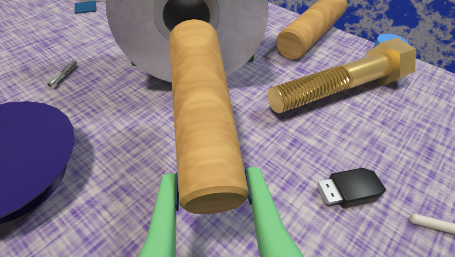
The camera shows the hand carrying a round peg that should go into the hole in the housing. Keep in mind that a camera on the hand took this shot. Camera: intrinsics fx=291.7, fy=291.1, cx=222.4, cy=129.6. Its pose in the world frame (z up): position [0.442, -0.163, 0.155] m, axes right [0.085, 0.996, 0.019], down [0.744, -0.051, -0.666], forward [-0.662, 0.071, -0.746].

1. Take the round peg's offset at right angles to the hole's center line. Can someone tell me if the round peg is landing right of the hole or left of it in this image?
It's landing right of it.
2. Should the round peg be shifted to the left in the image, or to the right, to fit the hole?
It should be shifted to the left.
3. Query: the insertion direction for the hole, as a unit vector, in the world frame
[-1.00, 0.00, 0.00]
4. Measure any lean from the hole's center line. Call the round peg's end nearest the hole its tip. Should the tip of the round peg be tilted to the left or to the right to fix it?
The tip should be tilted to the right.
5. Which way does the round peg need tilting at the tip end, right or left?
Right
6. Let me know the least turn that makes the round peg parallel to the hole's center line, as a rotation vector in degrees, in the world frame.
[0, -9, -3]
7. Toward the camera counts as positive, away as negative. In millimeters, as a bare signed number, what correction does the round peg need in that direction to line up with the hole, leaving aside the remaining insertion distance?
3.1
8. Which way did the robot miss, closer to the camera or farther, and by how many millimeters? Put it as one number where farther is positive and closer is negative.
+3.1 mm
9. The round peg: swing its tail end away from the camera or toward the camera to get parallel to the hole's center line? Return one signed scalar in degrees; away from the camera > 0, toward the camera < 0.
-9
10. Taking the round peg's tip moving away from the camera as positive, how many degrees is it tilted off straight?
-9°
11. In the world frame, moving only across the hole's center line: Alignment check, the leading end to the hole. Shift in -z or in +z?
+z
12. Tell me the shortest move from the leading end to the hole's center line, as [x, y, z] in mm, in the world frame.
[0.0, -3.7, 3.2]
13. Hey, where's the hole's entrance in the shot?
(186, 17)
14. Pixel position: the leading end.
(193, 38)
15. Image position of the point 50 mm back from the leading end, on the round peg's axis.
(202, 105)
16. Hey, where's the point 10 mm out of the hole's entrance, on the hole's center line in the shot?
(186, 25)
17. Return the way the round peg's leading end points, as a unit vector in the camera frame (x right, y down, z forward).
[-0.14, -0.83, 0.54]
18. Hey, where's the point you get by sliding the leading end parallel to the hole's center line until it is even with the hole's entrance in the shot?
(192, 21)
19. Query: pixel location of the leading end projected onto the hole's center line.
(186, 33)
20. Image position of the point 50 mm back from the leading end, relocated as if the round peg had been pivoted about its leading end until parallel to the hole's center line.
(195, 94)
